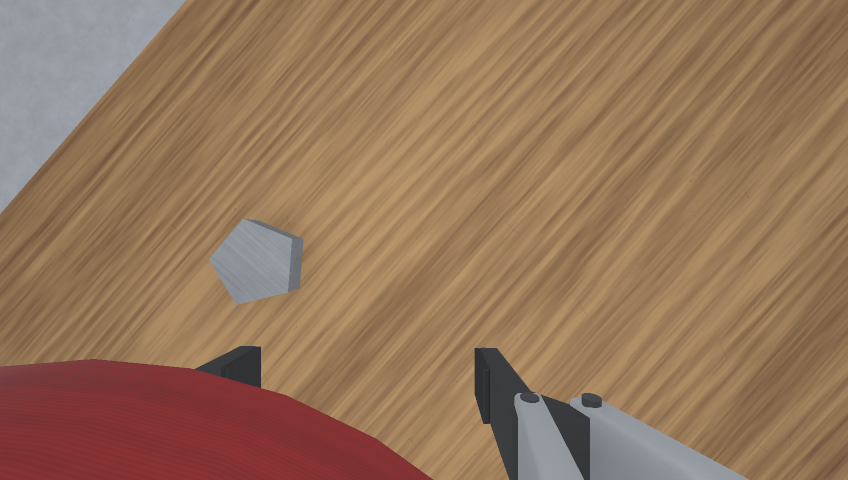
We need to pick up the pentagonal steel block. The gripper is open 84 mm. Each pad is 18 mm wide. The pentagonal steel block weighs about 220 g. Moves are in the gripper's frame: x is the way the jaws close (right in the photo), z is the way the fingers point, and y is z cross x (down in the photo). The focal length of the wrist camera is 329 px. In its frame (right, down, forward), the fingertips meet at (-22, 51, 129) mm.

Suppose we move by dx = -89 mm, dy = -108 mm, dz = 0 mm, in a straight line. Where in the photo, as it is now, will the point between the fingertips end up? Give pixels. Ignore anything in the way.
(147, 97)

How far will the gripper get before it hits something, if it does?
All the way
